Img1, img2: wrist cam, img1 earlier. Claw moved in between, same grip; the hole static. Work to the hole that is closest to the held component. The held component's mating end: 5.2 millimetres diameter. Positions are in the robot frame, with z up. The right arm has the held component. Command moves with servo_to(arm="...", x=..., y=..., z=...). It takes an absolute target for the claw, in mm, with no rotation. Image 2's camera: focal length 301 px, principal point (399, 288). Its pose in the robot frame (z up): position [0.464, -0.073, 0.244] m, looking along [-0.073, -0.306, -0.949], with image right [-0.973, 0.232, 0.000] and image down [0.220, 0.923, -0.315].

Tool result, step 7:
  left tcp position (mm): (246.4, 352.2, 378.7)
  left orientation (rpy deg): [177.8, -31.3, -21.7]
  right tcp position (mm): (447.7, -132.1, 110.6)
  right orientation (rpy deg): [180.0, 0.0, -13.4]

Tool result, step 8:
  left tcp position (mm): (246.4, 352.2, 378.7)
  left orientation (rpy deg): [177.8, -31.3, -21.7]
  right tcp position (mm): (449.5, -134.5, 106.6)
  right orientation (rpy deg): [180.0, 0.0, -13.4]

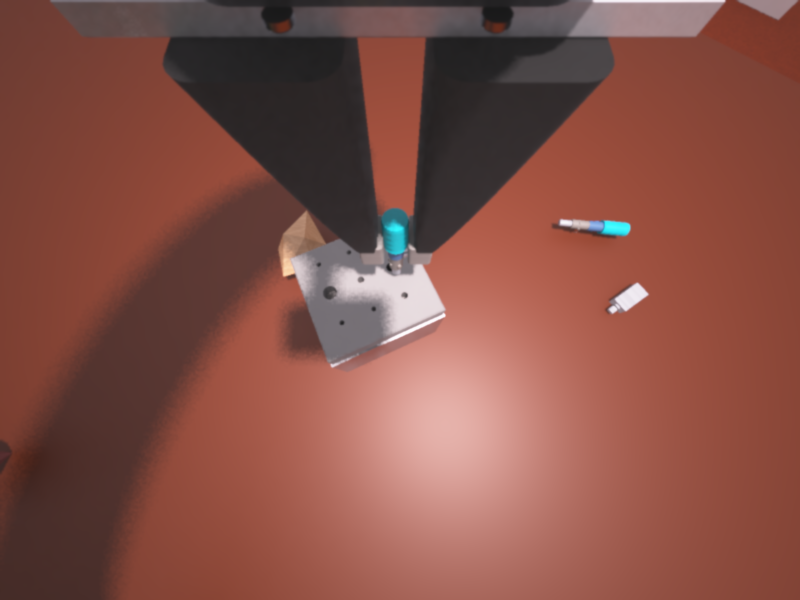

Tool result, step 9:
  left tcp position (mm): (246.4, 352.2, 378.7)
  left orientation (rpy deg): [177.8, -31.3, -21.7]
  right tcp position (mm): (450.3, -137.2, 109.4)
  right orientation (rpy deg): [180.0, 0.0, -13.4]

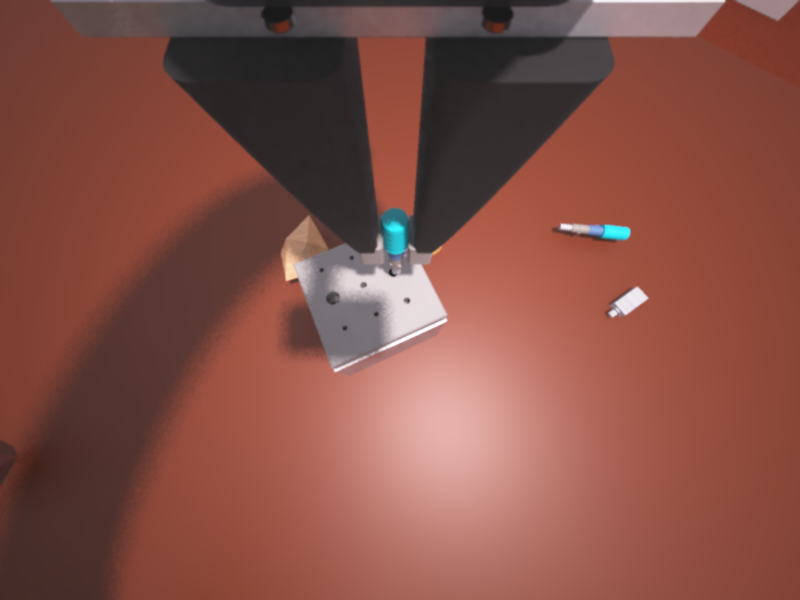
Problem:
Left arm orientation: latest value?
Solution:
[177.8, -31.3, -21.7]
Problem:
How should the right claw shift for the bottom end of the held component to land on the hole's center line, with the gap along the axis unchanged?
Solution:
servo_to(arm="right", x=451.7, y=-140.3, z=109.4)
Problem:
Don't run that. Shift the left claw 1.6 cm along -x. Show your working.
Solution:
Now at (246.4, 352.2, 378.7)
Move by (-16.0, 0.0, 0.0)
x: 246.4 - 16.0 = 230.4
y: 352.2 + 0.0 = 352.2
z: 378.7 + 0.0 = 378.7
Answer: servo_to(arm="left", x=230.4, y=352.2, z=378.7)
